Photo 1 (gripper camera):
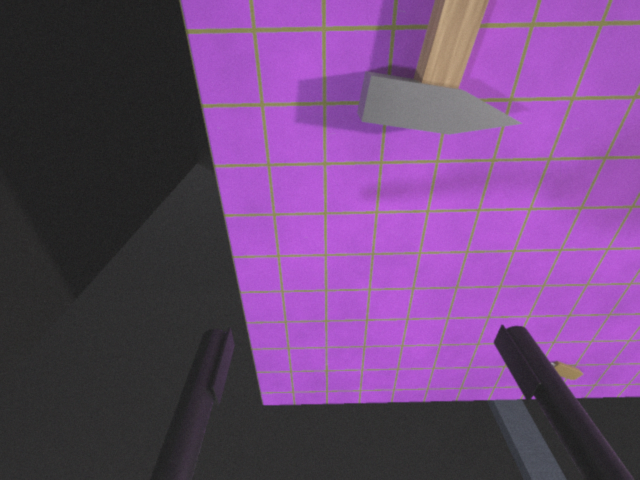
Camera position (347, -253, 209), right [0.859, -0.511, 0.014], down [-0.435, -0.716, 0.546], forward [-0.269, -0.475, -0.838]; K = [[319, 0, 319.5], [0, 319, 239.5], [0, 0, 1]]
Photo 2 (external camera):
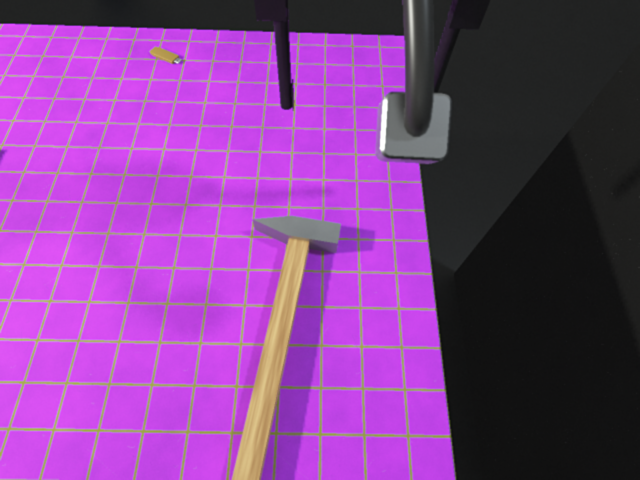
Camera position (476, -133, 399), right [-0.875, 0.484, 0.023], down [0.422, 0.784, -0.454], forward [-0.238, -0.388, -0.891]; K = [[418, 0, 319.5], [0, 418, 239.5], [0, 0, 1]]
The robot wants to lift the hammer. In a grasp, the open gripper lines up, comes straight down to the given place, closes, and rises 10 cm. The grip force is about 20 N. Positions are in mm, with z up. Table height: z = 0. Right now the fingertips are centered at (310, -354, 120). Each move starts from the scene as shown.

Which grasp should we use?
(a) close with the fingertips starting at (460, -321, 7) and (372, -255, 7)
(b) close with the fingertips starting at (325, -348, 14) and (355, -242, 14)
(a)
